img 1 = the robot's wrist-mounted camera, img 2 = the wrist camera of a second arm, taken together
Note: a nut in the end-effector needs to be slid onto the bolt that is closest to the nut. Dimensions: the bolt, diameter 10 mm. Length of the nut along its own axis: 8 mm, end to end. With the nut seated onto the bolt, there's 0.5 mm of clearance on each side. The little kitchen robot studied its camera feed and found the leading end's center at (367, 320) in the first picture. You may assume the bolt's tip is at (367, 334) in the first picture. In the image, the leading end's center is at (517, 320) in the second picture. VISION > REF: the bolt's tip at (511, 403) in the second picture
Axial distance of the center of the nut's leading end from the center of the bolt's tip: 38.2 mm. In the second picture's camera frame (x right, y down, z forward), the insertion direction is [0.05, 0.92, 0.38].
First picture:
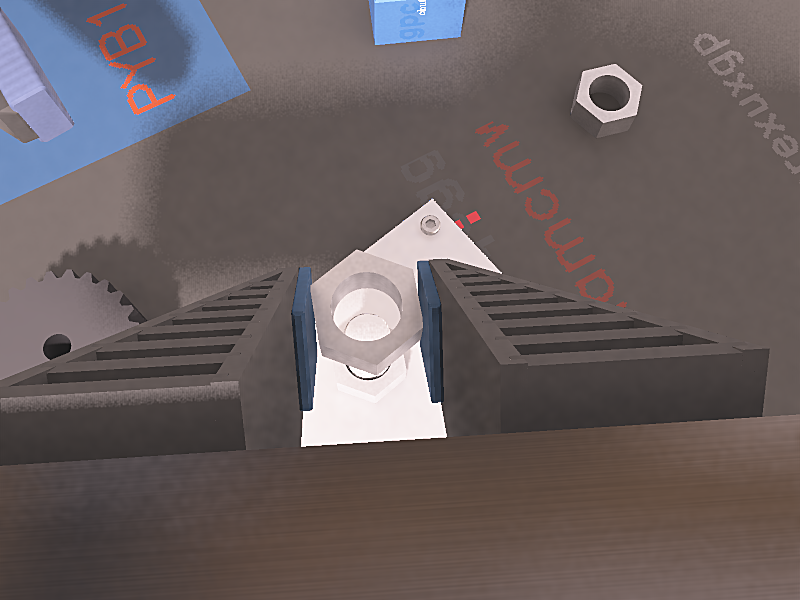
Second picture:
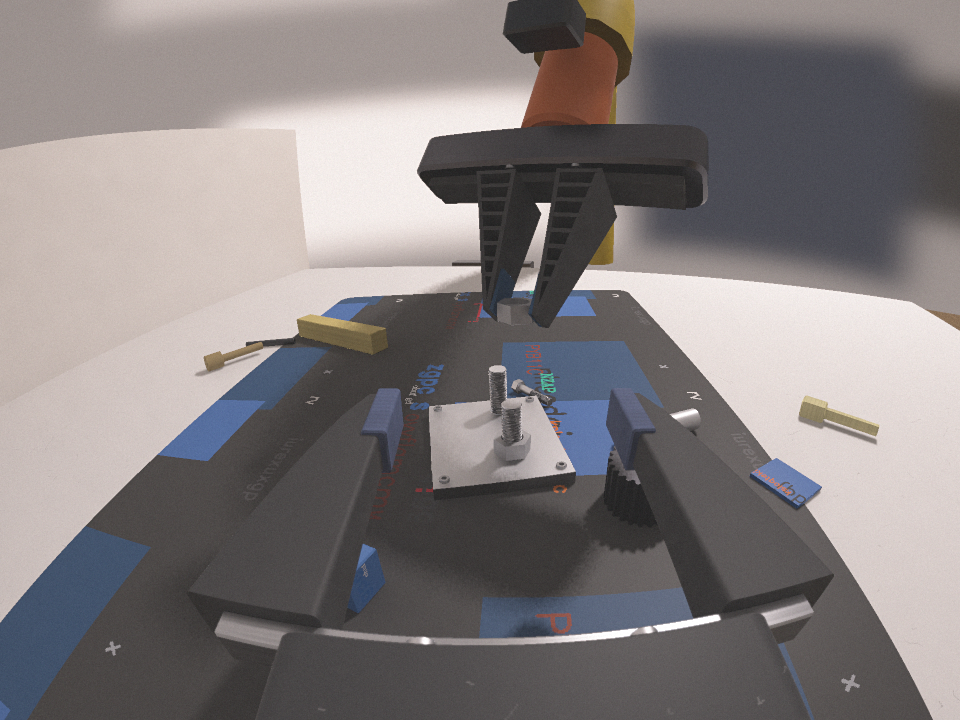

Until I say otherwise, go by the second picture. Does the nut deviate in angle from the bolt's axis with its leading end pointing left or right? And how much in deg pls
1° left
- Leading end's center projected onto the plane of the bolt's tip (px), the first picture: (369, 374)
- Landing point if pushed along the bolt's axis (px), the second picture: (519, 396)
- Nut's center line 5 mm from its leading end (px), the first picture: (366, 312)
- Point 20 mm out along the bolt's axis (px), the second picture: (510, 364)

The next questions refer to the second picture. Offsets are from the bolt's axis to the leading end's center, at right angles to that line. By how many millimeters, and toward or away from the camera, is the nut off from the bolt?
7.6 mm away from the camera.

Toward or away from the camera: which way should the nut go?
Toward the camera
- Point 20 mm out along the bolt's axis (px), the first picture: (365, 305)

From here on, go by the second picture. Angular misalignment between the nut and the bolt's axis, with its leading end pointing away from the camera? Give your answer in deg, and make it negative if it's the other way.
-2

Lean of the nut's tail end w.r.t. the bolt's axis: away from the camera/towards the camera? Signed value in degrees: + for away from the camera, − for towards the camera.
2
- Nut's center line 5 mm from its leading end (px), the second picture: (517, 309)
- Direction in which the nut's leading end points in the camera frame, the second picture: [0.04, 0.93, 0.35]
